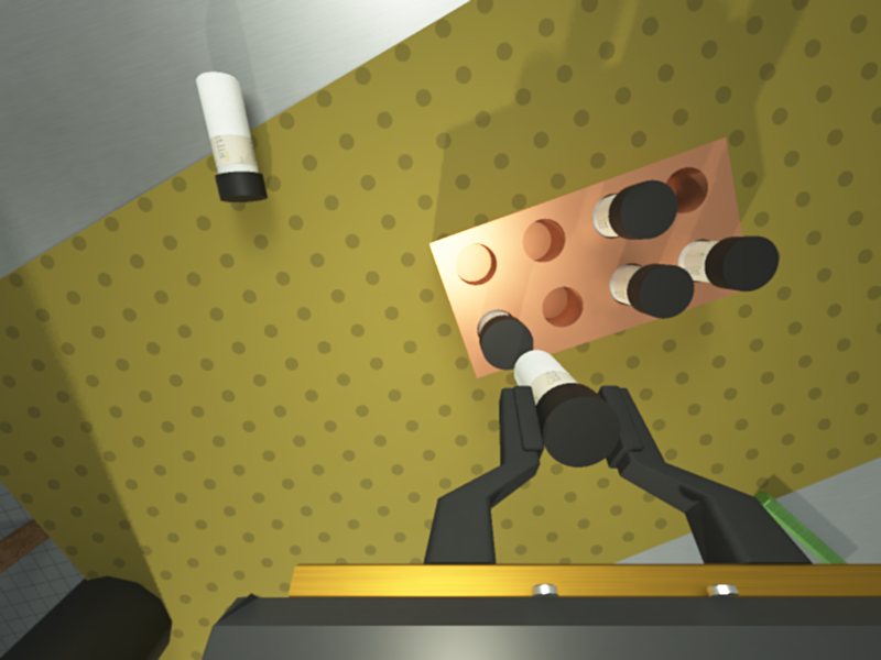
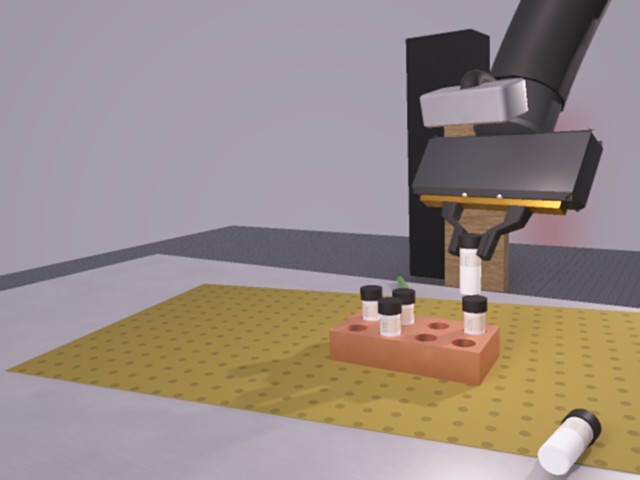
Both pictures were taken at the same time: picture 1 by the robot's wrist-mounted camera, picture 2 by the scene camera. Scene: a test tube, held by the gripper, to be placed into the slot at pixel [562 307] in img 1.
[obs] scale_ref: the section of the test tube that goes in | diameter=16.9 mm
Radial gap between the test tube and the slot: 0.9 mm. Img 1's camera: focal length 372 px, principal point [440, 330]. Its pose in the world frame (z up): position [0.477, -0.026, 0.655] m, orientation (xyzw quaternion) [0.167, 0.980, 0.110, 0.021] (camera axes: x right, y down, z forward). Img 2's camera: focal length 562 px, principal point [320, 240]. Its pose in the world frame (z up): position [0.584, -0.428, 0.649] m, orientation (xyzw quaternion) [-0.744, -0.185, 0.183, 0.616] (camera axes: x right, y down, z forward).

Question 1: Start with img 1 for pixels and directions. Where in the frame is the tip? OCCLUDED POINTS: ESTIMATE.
[535, 370]

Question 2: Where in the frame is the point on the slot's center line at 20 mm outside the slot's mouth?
[578, 315]

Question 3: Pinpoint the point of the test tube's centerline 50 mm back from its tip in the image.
[581, 433]

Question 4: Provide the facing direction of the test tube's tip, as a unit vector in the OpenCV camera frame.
[0.01, -0.22, 0.97]

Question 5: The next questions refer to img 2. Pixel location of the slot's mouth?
[438, 326]

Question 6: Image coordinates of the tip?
[470, 293]

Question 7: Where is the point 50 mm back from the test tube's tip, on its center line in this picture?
[470, 235]

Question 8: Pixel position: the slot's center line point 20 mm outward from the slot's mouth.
[437, 303]

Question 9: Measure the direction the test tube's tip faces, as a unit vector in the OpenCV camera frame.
[0.05, 0.98, 0.17]

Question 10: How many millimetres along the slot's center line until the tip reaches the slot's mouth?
28.0 mm

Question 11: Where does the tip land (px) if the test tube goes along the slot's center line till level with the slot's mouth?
[470, 324]

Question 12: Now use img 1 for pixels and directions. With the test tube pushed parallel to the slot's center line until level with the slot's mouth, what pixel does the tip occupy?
[520, 350]

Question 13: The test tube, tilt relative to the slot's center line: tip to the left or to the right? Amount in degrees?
0 degrees

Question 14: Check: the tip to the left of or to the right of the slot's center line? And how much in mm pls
Left, 18.1 mm

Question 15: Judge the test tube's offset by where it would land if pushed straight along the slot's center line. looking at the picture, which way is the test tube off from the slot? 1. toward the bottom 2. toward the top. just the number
1

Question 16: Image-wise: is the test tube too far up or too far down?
Too far down
